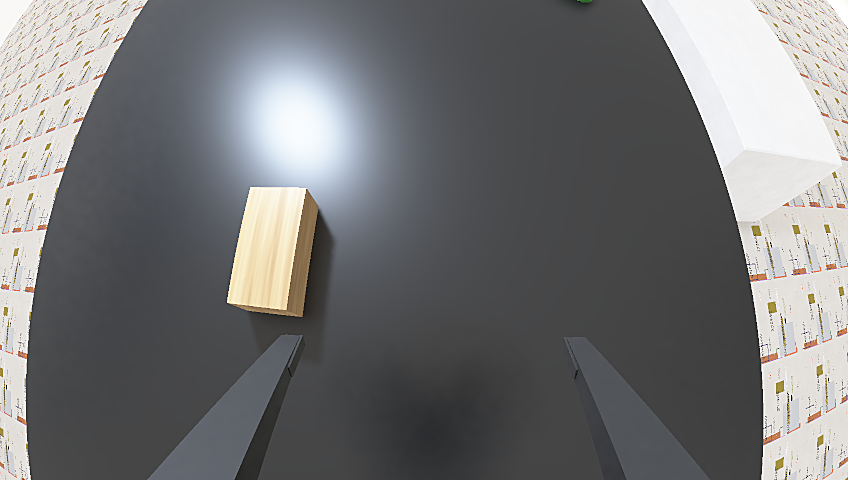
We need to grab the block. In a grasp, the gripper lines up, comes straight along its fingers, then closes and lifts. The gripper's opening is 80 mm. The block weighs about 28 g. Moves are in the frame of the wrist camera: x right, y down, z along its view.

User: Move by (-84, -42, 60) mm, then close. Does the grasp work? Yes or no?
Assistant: No

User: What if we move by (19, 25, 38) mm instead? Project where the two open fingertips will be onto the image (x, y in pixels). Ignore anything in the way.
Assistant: (380, 376) and (570, 373)

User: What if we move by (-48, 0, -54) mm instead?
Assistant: (65, 370) and (391, 433)

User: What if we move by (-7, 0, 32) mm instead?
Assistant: (312, 318) and (517, 321)

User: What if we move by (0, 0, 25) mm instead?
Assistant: (324, 323) and (539, 325)
